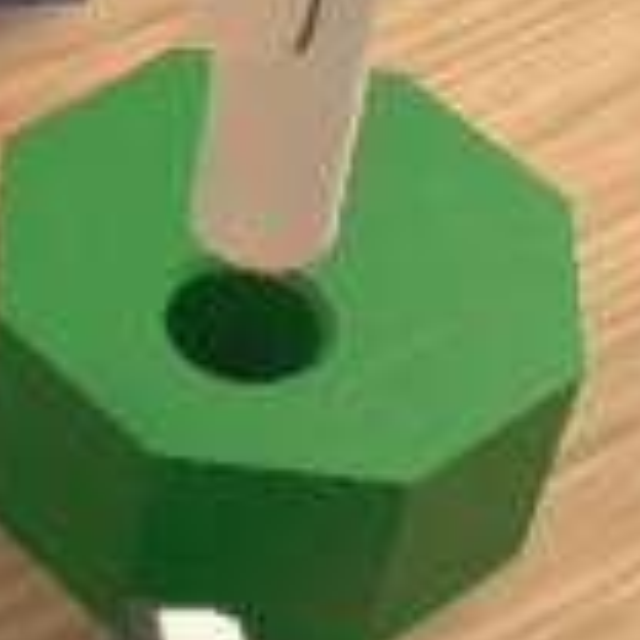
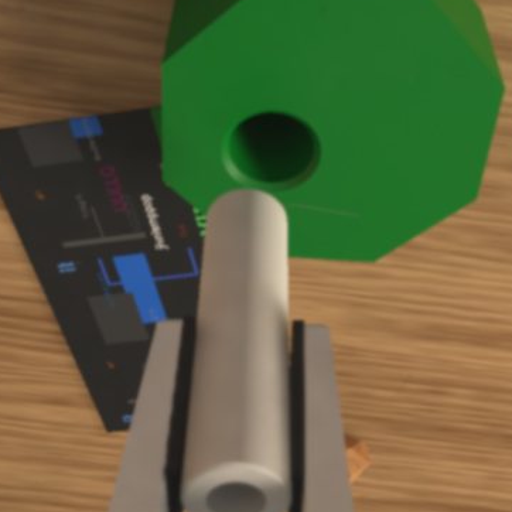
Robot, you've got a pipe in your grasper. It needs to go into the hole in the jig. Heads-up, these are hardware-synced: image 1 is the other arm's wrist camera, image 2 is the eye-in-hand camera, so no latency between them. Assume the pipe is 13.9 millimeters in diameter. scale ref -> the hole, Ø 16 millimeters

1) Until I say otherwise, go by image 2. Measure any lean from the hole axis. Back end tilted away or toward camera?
toward

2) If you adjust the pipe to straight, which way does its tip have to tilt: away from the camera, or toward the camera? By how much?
Toward the camera, 3 degrees

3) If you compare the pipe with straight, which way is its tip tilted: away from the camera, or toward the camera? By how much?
Away from the camera, 3 degrees

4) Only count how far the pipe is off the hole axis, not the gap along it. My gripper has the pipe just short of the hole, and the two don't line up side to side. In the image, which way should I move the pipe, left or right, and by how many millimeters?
Right, 3.8 mm

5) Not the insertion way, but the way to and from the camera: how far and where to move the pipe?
2.2 mm closer to the camera

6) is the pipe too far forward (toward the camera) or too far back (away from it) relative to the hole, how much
too far back, 2.2 mm
